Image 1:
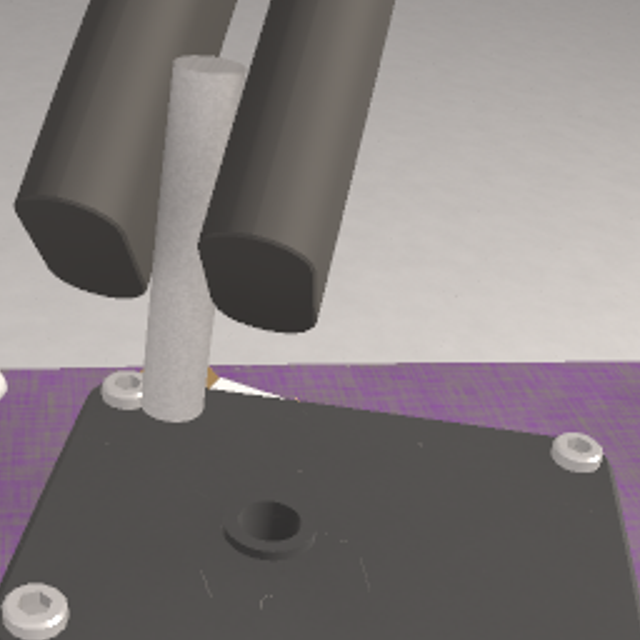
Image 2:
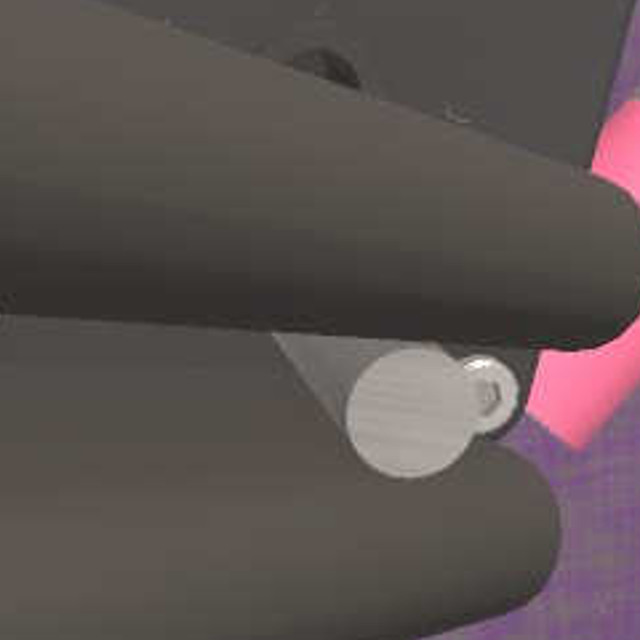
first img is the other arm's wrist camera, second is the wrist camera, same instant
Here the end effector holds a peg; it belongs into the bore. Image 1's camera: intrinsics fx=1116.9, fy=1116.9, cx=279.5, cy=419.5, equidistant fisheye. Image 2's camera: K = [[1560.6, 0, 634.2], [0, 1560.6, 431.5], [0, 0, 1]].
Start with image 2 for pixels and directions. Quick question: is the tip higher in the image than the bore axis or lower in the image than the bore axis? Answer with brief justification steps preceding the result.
Tip at (288, 275), bore at (316, 95)
Gap along the axis ≈ 12.2 mm
Pushed straight in, it lands at (256, 239)
Its miss has a component of 139.2 px down in the image
Scale that way ≈ 12.9 px/mm
Offset = 139.2 / 12.9 = 10.8 mm
Answer: lower

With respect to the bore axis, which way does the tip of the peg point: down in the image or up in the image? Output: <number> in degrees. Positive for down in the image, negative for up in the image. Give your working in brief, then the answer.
Tip at (288, 275)
30 mm back along its center line: (381, 378)
If it were straight, that would be at (400, 404)
The difference has a component of 28.2 px up in the image
At about 17.38 px/mm, that's 28.2 / 17.38 = 1.6 mm
Its tail end leans asin(1.6 / 30) = 3° that way, so its tip points down in the image
Answer: 3

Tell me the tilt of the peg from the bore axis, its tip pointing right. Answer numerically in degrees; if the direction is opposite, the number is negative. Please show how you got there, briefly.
Tip at (288, 275)
30 mm back along its center line: (381, 378)
If it were straight, that would be at (400, 404)
The difference has a component of 17.3 px left
At about 18.06 px/mm, that's 17.3 / 18.06 = 1.0 mm
Its tail end leans asin(1.0 / 30) = 2° that way, so its tip points right
Answer: 2

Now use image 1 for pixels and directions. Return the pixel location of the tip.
(171, 405)

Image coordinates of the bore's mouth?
(269, 520)

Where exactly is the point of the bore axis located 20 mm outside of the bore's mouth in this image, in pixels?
(286, 367)

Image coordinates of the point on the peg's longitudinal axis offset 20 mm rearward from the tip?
(190, 233)

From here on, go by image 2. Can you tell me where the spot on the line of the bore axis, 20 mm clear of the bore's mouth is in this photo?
(383, 136)

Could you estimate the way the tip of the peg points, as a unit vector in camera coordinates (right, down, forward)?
[-0.37, -0.27, 0.89]

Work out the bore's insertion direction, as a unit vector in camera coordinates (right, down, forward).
[-0.40, -0.32, 0.86]

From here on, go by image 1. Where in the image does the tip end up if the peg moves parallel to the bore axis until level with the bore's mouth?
(168, 494)

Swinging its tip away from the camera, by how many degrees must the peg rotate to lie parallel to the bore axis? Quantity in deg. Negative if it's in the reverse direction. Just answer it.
2

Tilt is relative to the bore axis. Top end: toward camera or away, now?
away

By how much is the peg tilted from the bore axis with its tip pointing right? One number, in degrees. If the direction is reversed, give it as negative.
-3

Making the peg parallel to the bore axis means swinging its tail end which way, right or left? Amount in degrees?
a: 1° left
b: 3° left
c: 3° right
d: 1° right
b
